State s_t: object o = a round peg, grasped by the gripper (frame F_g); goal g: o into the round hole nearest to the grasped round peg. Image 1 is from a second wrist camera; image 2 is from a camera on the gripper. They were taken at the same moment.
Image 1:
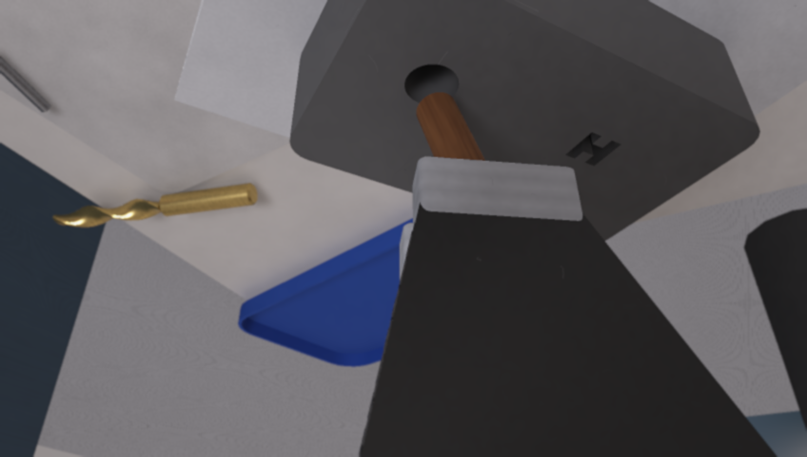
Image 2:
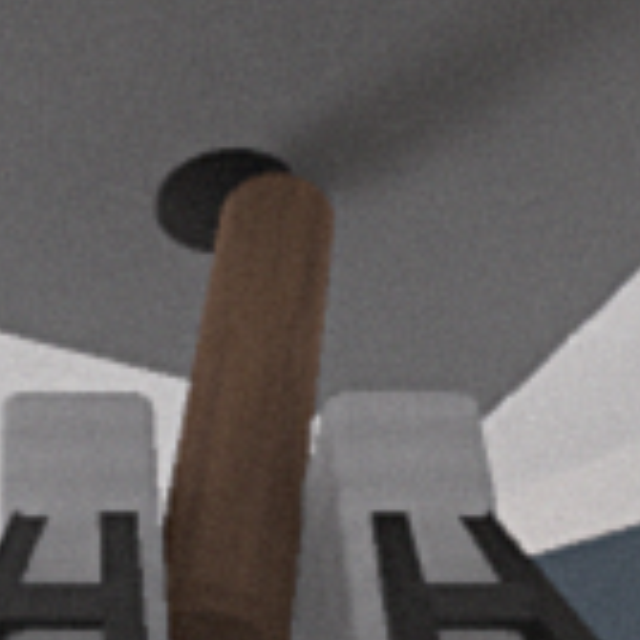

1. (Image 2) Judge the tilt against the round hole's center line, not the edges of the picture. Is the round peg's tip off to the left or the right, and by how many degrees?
The right, 9°
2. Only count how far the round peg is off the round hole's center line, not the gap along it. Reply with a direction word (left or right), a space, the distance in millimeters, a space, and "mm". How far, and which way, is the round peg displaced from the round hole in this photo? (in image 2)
right 3.1 mm
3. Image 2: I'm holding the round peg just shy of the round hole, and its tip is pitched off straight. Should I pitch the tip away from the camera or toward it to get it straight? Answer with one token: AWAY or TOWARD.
TOWARD
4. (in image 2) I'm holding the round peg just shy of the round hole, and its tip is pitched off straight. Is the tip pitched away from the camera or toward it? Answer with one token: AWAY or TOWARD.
AWAY
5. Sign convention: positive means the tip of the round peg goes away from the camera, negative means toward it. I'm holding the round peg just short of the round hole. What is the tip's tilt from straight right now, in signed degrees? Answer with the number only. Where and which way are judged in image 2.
15
